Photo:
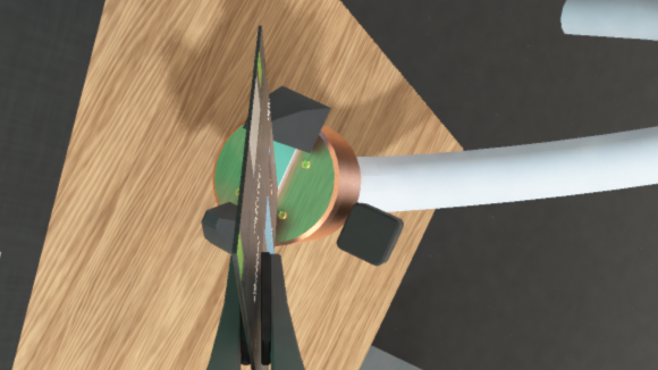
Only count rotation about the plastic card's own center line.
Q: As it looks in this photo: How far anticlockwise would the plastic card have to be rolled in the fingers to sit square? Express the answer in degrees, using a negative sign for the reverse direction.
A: -6
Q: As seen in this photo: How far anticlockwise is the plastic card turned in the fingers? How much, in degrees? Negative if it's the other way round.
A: +6
